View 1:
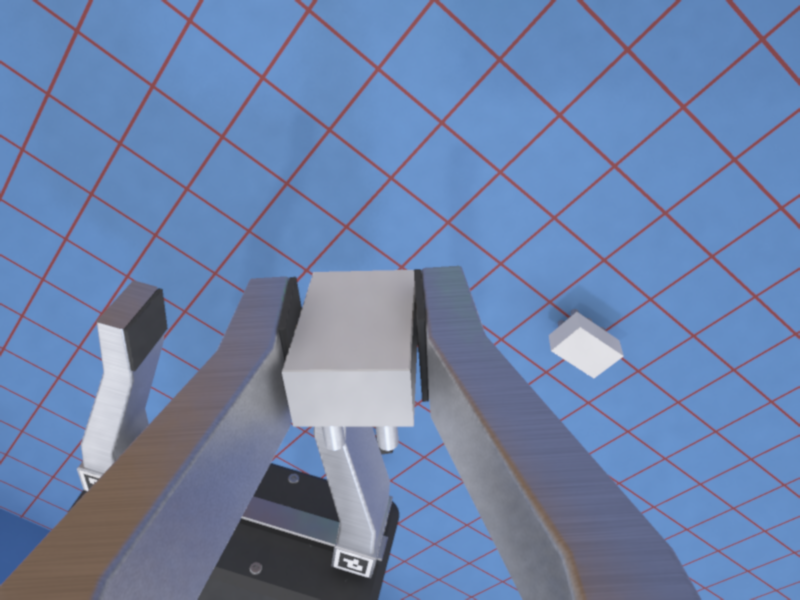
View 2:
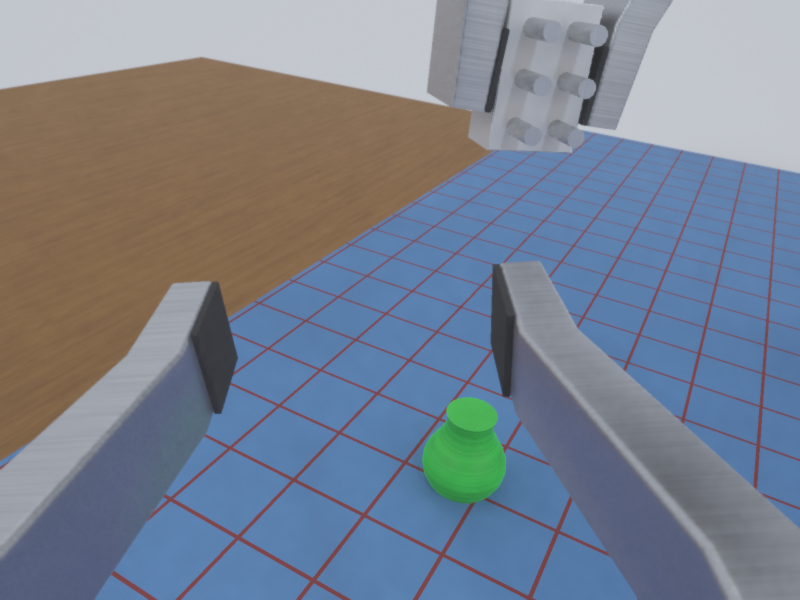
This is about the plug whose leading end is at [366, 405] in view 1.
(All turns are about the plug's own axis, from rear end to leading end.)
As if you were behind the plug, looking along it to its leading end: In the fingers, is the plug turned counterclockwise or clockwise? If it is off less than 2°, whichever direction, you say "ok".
clockwise

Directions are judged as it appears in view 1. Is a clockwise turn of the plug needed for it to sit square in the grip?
no

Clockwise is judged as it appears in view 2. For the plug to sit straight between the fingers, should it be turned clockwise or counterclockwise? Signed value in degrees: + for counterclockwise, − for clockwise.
-4

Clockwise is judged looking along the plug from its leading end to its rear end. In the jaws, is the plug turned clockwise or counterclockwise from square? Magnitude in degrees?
counterclockwise, 4°
